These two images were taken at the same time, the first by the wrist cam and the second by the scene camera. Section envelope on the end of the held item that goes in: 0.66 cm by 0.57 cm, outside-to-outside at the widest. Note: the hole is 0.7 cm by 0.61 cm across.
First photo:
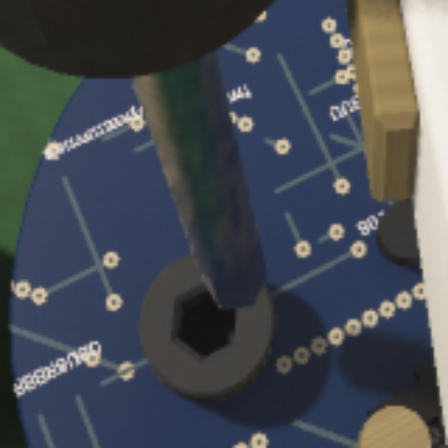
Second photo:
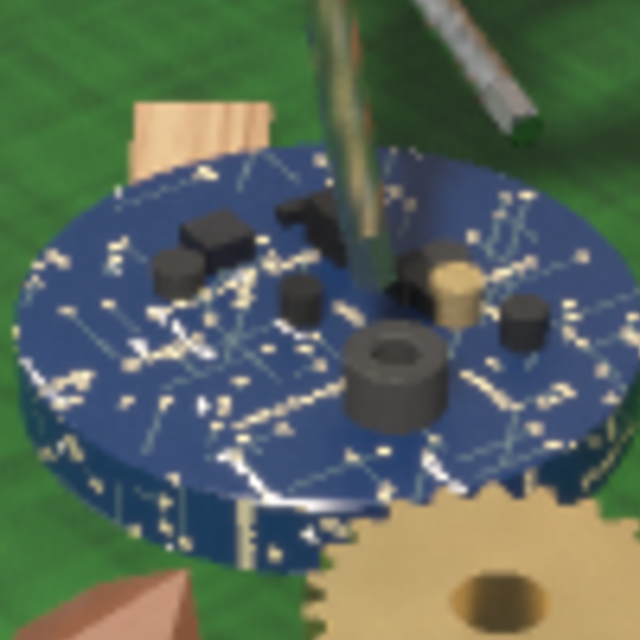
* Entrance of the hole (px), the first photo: [207, 321]
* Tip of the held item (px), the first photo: [236, 280]
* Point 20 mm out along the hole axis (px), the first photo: [202, 295]
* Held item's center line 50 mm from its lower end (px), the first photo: [177, 76]
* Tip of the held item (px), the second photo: [373, 279]
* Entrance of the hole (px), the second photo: [396, 349]
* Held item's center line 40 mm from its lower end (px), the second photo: [333, 40]
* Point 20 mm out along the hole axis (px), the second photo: [399, 224]
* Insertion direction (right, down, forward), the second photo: [-0.01, 0.72, 0.69]
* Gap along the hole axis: 9 mm
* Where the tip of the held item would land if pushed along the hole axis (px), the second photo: [372, 337]
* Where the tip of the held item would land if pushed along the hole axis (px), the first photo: [236, 292]
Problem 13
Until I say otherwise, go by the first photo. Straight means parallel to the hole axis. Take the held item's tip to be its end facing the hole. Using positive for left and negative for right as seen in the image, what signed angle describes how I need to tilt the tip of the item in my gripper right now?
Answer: 5°
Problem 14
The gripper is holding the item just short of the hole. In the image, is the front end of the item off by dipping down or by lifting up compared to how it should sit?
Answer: down
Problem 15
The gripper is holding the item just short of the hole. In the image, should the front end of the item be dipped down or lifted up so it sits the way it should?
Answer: up
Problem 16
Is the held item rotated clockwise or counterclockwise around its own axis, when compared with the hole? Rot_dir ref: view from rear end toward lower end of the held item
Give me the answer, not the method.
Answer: Clockwise
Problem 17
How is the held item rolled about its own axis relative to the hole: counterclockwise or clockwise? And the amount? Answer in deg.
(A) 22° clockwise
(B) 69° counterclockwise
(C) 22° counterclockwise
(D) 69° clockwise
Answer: A
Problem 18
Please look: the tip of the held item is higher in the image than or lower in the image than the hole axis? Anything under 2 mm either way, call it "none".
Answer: Higher
